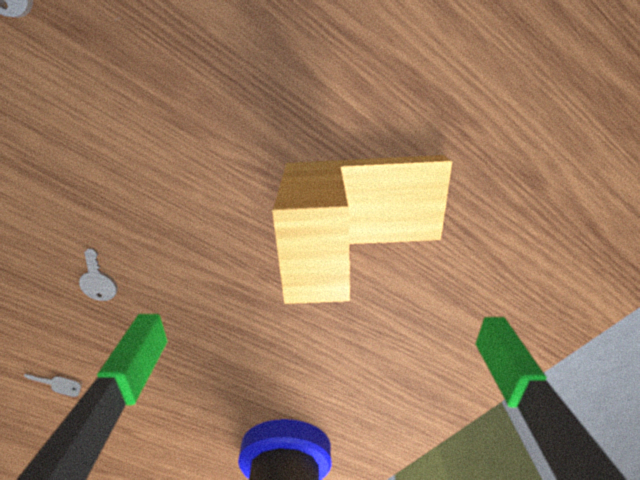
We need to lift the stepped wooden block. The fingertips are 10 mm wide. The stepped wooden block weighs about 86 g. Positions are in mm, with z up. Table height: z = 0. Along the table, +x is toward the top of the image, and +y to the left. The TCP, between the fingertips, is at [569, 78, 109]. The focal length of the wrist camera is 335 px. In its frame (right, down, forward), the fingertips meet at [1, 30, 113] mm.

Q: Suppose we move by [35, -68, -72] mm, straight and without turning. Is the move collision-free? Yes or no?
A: No

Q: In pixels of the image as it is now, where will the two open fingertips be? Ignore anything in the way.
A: [353, 162] and [575, 165]
